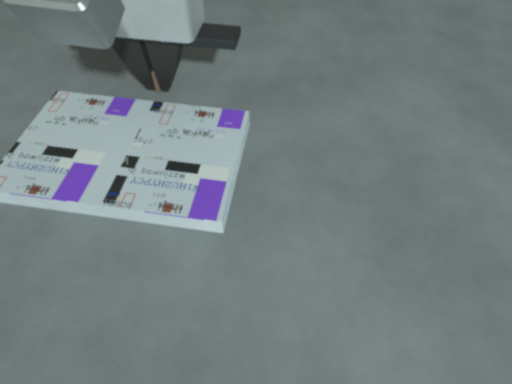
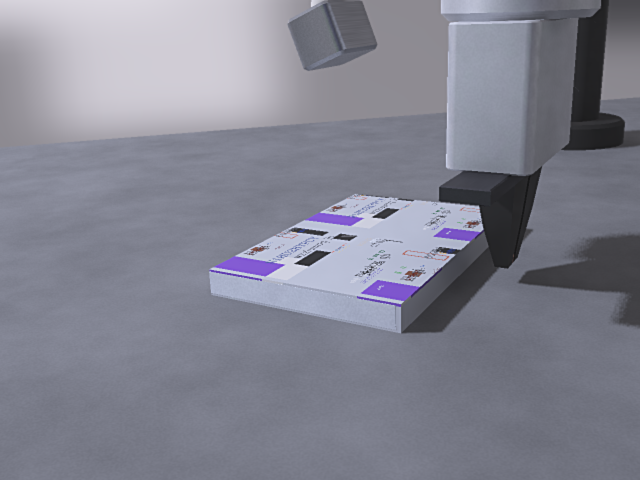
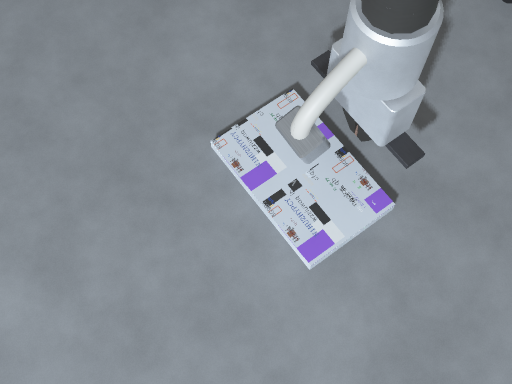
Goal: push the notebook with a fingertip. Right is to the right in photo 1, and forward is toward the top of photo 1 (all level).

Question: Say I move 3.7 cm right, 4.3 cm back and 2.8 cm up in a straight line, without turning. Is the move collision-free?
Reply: Yes
